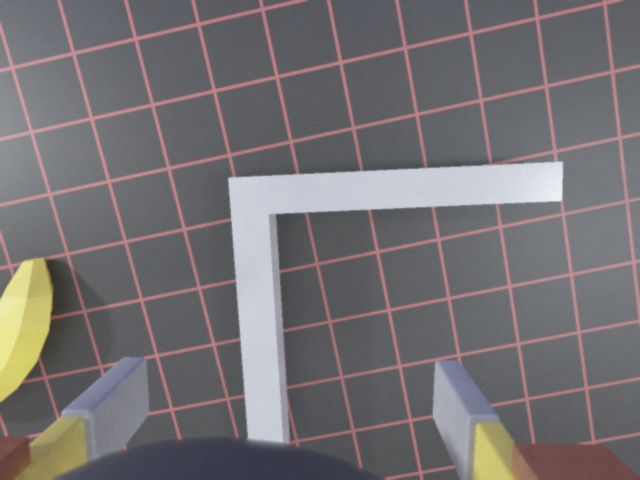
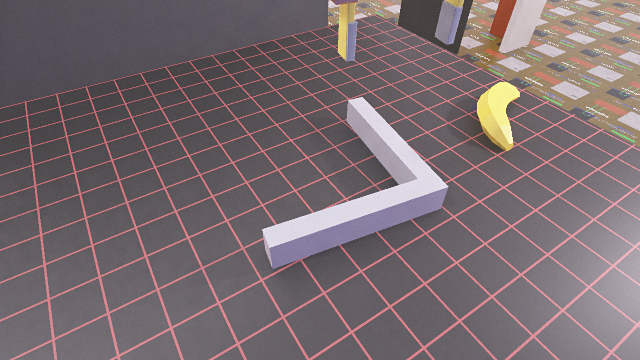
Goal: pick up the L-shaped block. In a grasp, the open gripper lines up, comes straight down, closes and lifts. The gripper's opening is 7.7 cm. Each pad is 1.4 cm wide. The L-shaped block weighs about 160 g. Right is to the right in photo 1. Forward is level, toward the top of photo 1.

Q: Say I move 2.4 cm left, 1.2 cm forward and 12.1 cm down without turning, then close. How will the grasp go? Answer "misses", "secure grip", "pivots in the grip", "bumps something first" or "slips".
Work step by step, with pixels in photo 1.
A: Open fingertips: (195, 260) and (336, 261)
Their height above the table: 1.9 cm
Way in: clear.
The fingers overlap it by 1.0 cm from their tips.
Width at the pads: 1.9 cm
Once gripped, the pads press on it head-on.
Weight: about 160 g
Center of mass: (329, 259), 4.1 cm horizontally from the middle of where it's gripped
The pads can hold that.
Answer: secure grip
